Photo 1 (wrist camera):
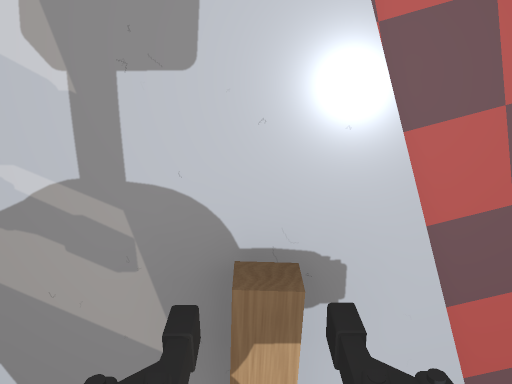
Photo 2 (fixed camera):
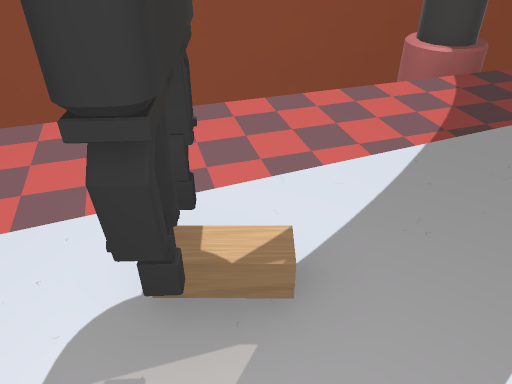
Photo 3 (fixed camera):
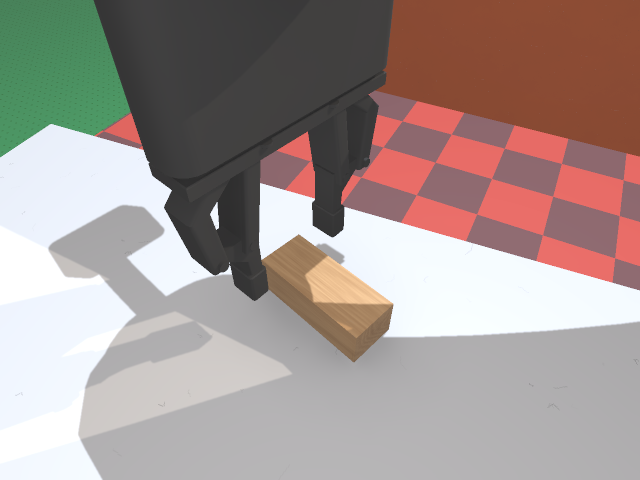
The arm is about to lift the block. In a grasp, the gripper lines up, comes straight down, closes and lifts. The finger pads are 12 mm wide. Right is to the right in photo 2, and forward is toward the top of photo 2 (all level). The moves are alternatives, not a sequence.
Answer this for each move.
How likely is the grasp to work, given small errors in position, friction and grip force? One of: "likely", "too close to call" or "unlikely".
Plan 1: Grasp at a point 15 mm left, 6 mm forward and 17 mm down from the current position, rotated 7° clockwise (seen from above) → too close to call
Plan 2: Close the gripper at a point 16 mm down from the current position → likely
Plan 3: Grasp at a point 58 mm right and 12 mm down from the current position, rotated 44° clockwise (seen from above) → unlikely
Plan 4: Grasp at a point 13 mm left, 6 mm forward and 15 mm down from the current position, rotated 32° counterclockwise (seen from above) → unlikely
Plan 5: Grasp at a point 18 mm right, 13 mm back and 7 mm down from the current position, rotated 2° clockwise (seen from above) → unlikely
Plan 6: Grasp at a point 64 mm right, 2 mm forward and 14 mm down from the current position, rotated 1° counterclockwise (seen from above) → unlikely
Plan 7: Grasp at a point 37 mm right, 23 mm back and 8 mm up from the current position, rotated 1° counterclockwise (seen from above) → unlikely
